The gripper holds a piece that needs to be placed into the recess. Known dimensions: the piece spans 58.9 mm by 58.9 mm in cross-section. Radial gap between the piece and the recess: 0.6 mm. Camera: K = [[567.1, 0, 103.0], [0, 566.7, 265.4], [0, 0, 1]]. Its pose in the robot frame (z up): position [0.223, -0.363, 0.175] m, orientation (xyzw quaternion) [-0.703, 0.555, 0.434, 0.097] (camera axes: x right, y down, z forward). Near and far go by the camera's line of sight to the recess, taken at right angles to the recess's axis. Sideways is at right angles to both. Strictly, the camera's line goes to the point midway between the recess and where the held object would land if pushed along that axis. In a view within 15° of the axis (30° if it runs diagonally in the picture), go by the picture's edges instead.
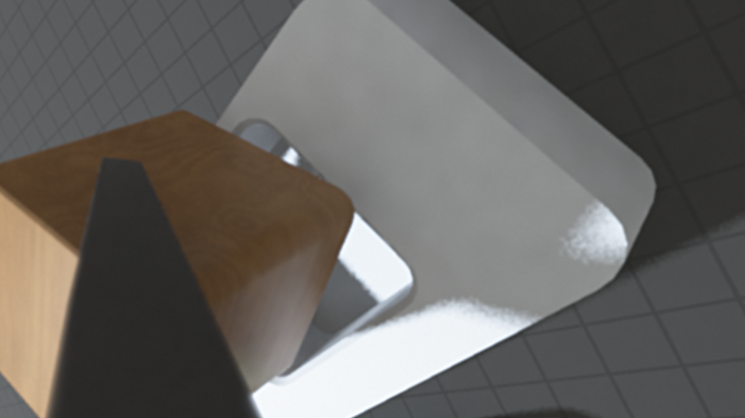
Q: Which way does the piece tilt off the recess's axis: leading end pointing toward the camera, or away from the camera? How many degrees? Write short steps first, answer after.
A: Leading end at (231, 240)
50 mm back along its center line: (92, 312)
If it were straight, that would be at (102, 311)
The difference has a component of 9.3 px away from the camera
At about 2.49 px/mm, that's 9.3 / 2.49 = 3.7 mm
Its rear end leans asin(3.7 / 50) = 4° that way, so its leading end points toward the camera
Answer: 4° toward
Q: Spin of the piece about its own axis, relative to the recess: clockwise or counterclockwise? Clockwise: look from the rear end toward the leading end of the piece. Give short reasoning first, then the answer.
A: Across its leading end, its midline runs from (159, 194) to (319, 297)
Matched to the recess, that would run from (169, 166) to (300, 322)
So it's rolled about 21° counterclockwise
Answer: counterclockwise
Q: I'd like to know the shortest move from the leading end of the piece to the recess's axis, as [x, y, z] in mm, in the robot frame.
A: [-8.7, -5.6, 0.0]
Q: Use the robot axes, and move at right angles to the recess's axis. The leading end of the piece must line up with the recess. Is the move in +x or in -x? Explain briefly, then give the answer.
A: Move down in the image ≈ 10.1 mm, along [-0.68, -0.73, 0.00]
Move away from the camera ≈ 2.5 mm, along [-0.73, 0.68, 0.00]
x: 10.1 × -0.68 + 2.5 × -0.73 = -8.7 mm
Answer: -x
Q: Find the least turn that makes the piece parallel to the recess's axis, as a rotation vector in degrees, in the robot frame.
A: [4, 2, 0]
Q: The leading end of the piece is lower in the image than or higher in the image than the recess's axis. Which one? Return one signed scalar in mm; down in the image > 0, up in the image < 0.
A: -10.1
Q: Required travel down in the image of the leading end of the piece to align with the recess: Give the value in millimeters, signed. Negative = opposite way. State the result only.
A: 10.1
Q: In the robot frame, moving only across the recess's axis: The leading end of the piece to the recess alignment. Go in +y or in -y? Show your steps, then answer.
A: Move down in the image ≈ 10.1 mm, along [-0.68, -0.73, 0.00]
Move away from the camera ≈ 2.5 mm, along [-0.73, 0.68, 0.00]
y: 10.1 × -0.73 + 2.5 × 0.68 = -5.7 mm
Answer: -y
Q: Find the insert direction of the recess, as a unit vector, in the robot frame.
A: [0.00, 0.00, -1.00]
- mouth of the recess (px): (264, 262)
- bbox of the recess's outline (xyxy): [155, 114, 421, 387]
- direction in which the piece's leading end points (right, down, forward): [0.76, -0.35, 0.54]
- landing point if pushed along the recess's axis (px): (251, 229)
